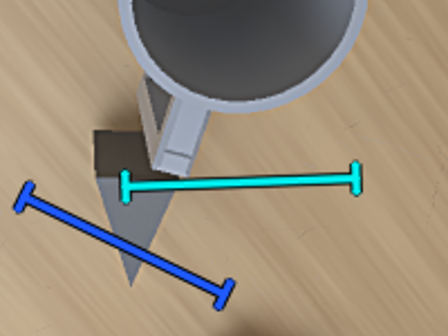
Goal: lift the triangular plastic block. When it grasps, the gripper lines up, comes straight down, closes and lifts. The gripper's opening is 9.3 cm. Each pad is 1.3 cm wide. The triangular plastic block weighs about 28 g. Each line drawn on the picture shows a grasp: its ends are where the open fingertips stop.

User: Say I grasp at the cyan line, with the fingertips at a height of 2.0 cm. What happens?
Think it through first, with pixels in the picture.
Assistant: Open fingertips: (125, 186) and (356, 178)
Way in: a finger hits the triangular plastic block at (124, 231).
Answer: A finger hits the triangular plastic block on the way in.
